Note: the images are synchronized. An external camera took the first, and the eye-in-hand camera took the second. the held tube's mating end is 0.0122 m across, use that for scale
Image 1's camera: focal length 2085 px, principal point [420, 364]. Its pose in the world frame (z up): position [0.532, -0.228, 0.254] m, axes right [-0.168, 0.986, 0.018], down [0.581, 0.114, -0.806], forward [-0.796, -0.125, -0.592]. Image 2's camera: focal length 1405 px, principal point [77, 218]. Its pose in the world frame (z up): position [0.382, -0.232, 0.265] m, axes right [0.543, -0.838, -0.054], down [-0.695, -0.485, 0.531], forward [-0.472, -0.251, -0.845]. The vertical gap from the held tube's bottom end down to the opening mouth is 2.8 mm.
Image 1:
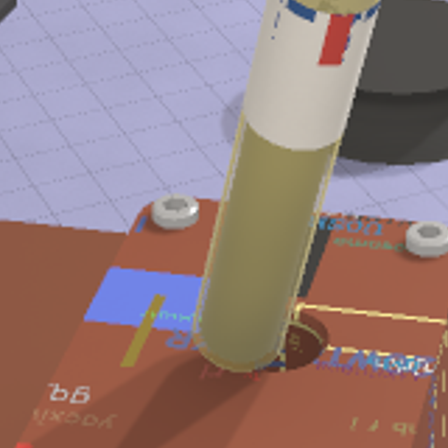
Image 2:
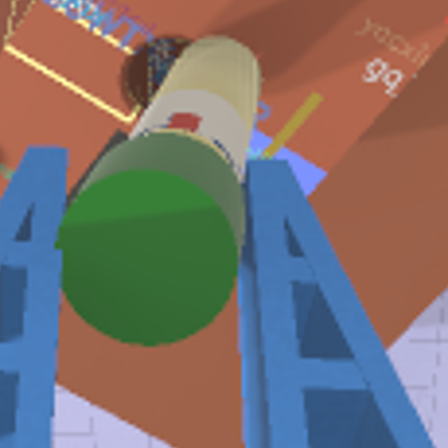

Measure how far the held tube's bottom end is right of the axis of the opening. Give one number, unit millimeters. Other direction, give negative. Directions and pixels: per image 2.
6.1
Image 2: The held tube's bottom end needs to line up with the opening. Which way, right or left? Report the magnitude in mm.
left, 6.1 mm
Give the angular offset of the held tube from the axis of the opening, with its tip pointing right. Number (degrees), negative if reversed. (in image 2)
5
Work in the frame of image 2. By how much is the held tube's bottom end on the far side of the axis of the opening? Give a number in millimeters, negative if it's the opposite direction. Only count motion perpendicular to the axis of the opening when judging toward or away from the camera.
-1.3
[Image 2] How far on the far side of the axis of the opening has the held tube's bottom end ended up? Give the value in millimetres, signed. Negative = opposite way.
-1.3
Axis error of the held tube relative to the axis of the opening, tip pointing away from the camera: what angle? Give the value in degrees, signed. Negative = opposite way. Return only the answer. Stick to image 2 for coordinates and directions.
17
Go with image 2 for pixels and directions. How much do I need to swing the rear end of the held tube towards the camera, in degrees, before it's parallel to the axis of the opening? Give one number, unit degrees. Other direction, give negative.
-17
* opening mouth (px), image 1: [274, 339]
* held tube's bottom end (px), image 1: [236, 339]
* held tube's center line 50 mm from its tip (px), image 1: [308, 56]
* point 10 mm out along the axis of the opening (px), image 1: [272, 277]
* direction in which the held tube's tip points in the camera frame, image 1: [-0.23, 0.64, 0.74]
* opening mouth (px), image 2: [172, 81]
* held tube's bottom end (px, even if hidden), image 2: [216, 80]
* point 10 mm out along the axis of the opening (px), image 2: [172, 115]
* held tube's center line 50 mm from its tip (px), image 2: [183, 163]
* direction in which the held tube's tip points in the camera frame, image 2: [0.16, -0.26, 0.95]
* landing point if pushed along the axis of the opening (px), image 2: [216, 71]
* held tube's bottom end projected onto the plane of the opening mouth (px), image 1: [237, 356]
